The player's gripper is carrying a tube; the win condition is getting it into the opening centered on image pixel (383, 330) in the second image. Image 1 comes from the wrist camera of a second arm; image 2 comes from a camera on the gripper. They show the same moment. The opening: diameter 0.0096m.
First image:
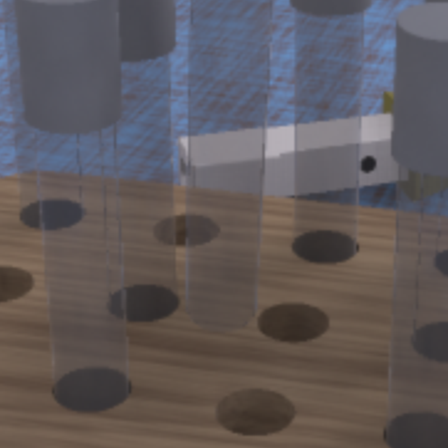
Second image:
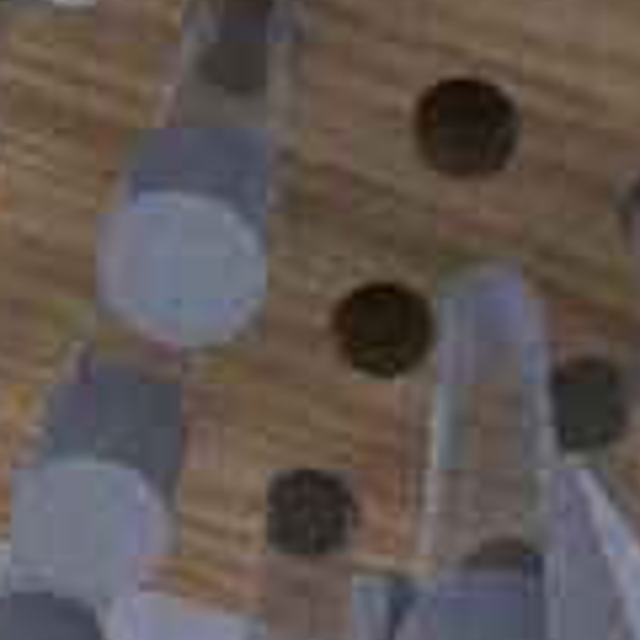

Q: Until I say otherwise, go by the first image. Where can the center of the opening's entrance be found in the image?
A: (293, 322)
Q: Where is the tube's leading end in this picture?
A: (220, 311)
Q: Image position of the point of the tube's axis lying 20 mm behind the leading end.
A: (225, 181)
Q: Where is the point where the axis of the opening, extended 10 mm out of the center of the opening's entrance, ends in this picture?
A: (293, 256)
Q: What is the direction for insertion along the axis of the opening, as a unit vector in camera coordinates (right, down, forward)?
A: [-0.02, 0.87, 0.49]
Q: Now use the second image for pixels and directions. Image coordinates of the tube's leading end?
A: (493, 308)
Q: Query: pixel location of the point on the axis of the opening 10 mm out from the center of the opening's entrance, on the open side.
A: (381, 375)
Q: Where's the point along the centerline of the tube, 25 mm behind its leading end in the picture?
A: (492, 388)
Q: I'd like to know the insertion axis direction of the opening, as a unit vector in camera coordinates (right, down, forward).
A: [-0.10, -0.52, 0.85]
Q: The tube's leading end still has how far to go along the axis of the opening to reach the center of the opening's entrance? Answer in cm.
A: 0.54 cm
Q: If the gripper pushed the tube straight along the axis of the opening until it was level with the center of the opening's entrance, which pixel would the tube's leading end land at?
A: (491, 285)
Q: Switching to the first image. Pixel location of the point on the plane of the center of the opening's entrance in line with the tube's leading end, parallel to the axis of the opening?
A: (221, 347)
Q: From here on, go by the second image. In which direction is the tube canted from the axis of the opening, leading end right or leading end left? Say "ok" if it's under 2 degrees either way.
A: ok
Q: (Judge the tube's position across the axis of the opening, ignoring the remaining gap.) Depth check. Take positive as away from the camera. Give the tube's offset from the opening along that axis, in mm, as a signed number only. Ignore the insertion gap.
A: -4.5
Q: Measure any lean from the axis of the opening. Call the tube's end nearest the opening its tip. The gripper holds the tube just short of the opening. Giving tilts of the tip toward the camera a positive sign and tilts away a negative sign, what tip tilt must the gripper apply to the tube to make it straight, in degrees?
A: +8.3°
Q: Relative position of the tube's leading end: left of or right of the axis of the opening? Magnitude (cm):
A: 0.99 cm right
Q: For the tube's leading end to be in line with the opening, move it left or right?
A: Left
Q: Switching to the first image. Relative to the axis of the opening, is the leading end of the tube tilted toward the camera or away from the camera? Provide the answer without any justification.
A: Away
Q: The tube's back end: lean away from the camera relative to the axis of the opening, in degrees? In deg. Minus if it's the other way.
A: -8.1
